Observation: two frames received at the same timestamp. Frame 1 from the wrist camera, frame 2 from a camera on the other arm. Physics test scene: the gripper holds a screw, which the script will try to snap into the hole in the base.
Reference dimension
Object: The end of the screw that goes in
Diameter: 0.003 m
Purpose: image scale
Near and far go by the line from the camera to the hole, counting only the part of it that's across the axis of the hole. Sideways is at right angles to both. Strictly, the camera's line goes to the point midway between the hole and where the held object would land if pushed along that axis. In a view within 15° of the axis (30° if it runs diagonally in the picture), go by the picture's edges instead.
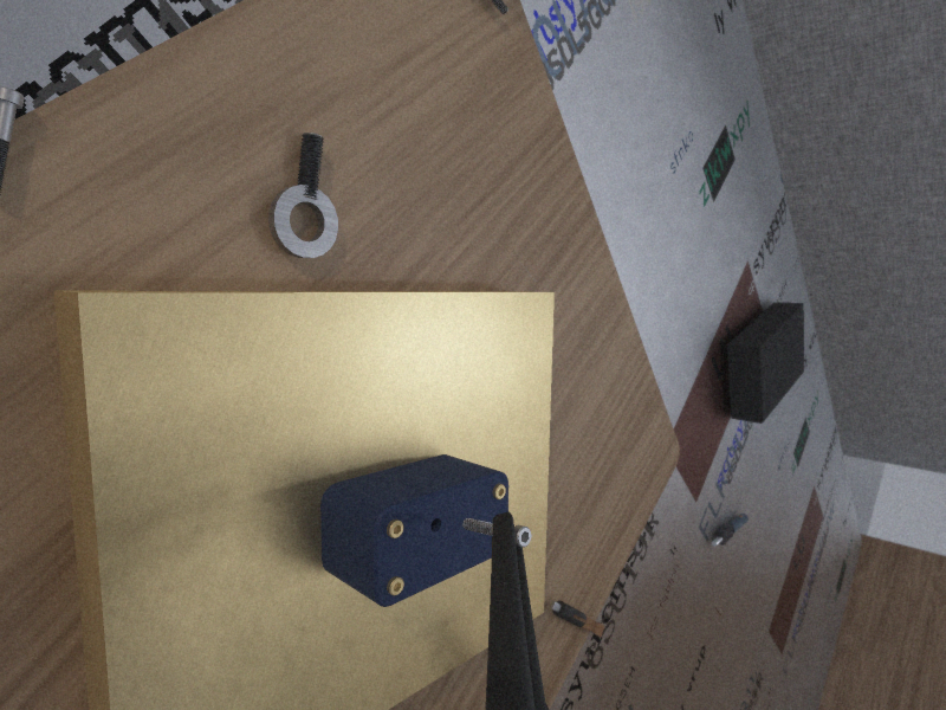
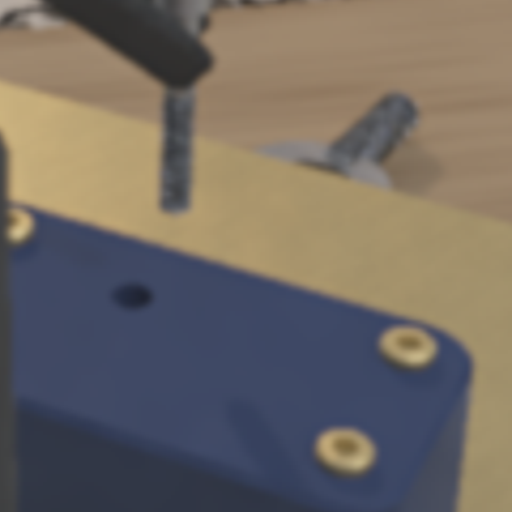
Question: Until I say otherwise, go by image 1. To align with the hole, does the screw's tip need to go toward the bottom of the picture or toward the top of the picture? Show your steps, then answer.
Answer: Tip at [467, 523], hole at [436, 525]
Gap along the axis ≈ 8.7 mm
Pushed straight in, it lands at [443, 514]
Its miss has a component of 13.1 px toward the top of the picture
Scale that way ≈ 3.96 px/mm
Offset = 13.1 / 3.96 = 3.3 mm
So: Down
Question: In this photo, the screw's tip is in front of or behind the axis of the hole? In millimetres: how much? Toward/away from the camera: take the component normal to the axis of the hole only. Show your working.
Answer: Image 1: tip at [467, 523], hole at [436, 525]
Image 2: tip at [174, 208], hole at [132, 296]
Let g be the gap along the axis, d the offset away from image 1's camera, and s the offset downward in image 1
s ≈ -3.3 mm
In image 1 it looks 7.1 mm out along the axis: 0.73 g + 0.68 d + 0.01 s = 7.1
In image 2 it looks 7.5 mm out along the axis: 0.8 g - 0.5 d - 0.34 s = 7.5
Solving: g = 8.7 mm, d = 1.2 mm
So: 1.2 mm behind
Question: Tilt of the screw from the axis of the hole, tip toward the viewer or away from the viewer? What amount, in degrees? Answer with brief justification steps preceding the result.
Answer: If it were straight, the screw would be seen about 49° from end-on
It's seen about 41° from end-on
Its tail end leans 49 - 41 = 8° toward the viewer, so its tip points away from the viewer
So: 8° away
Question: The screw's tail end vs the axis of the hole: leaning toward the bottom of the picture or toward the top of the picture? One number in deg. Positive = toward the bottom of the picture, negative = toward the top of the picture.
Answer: -6
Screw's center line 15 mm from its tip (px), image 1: [508, 533]
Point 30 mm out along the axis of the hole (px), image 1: [525, 564]
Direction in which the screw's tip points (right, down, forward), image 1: [-0.65, 0.06, 0.76]
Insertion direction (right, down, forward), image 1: [-0.71, -0.11, 0.69]
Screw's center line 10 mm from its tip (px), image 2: [178, 98]
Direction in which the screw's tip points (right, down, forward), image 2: [-0.01, 0.95, 0.32]
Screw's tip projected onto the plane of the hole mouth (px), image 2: [171, 291]
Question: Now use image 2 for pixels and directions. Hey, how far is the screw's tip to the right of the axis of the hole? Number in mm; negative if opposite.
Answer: 3.3
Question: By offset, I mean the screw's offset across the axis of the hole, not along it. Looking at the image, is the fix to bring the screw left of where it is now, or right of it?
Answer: The fix is to bring it left.
